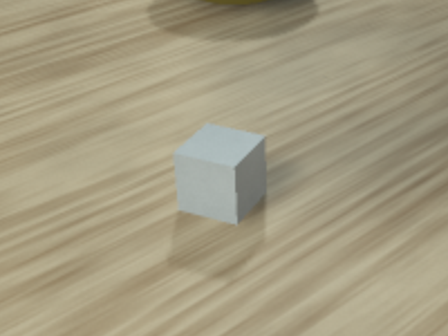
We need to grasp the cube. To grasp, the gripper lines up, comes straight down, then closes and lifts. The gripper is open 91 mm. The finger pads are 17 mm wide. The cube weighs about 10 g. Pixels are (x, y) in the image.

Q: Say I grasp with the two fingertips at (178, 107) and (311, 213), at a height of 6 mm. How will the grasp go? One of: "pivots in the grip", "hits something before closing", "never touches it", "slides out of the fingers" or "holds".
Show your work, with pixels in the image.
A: Way in: clear.
The fingers overlap it by 16 mm from their tips.
They meet a corner or a slope.
That's too steep for friction to hold.
Answer: slides out of the fingers
